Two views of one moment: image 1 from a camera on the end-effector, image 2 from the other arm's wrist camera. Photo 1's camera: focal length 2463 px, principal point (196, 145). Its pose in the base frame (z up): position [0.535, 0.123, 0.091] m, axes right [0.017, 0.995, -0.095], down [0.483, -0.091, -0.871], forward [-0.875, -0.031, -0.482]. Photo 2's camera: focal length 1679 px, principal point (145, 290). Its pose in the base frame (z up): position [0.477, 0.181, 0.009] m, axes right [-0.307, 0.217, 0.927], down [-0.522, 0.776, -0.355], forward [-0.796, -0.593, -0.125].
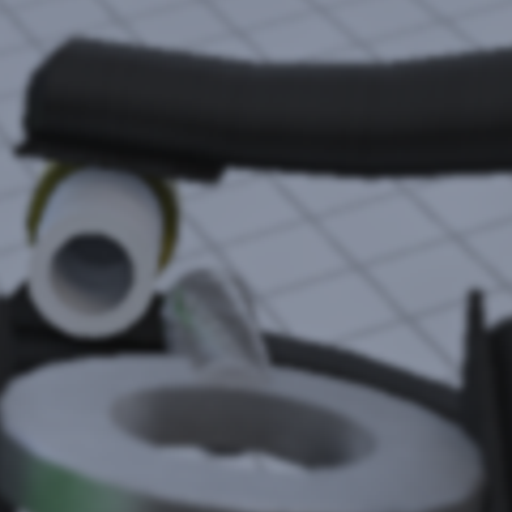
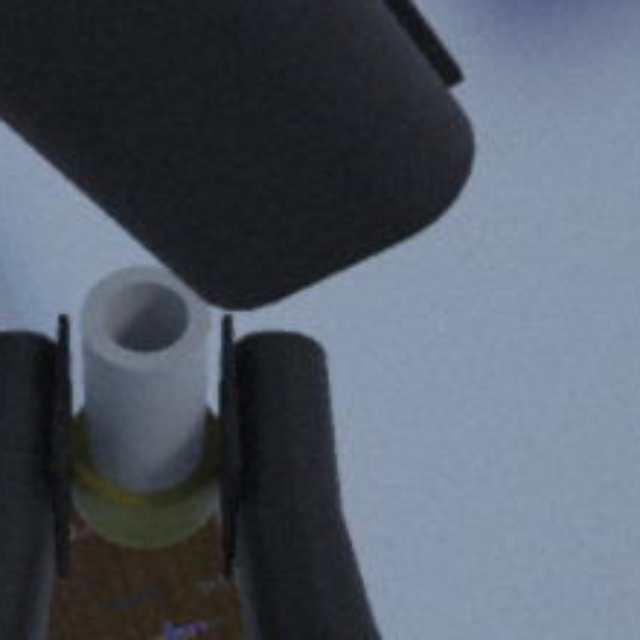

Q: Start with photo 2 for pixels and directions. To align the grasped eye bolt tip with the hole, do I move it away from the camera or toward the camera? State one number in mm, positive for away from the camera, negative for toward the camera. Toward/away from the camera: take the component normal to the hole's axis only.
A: 8.3
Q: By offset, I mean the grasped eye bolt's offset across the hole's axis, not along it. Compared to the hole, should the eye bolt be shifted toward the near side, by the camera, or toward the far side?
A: Toward the far side, 8.3 mm.
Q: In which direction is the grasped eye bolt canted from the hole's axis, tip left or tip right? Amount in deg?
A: left, 1°
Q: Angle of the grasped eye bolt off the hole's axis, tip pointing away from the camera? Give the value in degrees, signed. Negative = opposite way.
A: 3
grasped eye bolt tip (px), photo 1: (207, 308)
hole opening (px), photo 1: (91, 273)
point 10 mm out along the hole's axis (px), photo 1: (84, 306)
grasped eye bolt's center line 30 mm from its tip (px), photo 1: (236, 447)
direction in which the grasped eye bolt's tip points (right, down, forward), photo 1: [-0.05, -0.18, 0.98]
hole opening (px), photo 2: (145, 317)
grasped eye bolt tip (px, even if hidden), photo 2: (221, 192)
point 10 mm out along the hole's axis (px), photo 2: (145, 231)
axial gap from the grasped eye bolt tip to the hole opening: 24.0 mm
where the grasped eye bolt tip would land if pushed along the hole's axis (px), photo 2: (209, 412)
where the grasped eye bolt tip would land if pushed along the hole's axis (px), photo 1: (209, 229)
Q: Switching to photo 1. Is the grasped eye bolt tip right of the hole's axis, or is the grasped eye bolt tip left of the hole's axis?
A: right
